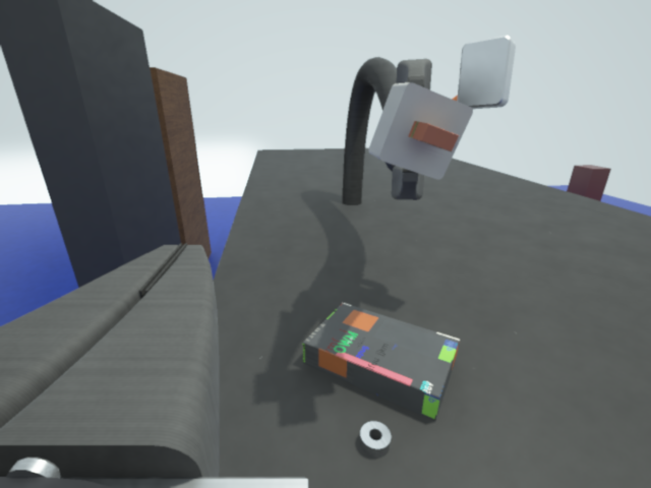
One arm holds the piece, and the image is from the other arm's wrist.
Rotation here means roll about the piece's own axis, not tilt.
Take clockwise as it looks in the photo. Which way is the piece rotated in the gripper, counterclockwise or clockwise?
Clockwise
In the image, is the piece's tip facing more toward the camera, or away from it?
Toward
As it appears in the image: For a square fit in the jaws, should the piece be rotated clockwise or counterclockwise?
Counterclockwise
